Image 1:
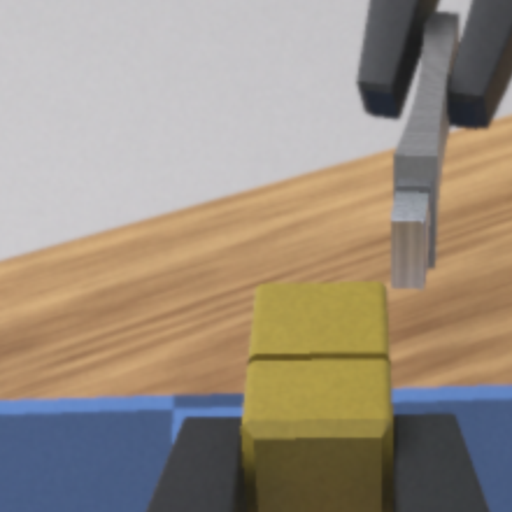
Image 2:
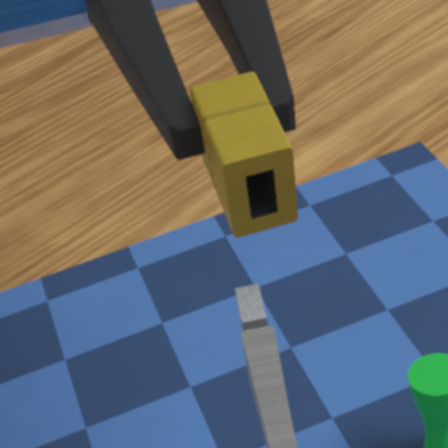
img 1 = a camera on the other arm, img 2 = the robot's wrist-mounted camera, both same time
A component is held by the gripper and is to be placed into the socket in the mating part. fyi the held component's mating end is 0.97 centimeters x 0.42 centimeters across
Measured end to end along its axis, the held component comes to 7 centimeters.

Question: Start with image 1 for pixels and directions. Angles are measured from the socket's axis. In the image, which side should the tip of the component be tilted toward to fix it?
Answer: Right
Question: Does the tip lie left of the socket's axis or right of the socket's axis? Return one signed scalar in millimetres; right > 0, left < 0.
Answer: +9.8
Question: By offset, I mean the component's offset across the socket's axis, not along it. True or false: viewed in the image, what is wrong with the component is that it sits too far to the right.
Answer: True
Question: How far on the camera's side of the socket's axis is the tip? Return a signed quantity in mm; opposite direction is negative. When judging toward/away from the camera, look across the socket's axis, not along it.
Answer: -1.3
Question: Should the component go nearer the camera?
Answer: Yes
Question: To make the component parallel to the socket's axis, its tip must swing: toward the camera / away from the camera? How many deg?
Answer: away, 3°
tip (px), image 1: [407, 255]
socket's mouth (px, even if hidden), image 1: [323, 358]
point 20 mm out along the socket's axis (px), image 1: [325, 261]
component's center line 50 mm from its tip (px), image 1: [434, 102]
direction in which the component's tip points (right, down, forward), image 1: [-0.13, 0.47, -0.87]
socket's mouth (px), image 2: [262, 194]
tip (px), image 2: [249, 301]
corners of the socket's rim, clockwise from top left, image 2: [245, 176], [273, 168], [278, 211], [251, 219]
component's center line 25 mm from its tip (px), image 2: [276, 422]
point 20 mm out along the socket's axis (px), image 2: [295, 269]
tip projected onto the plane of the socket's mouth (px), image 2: [213, 212]
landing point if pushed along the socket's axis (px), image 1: [415, 366]
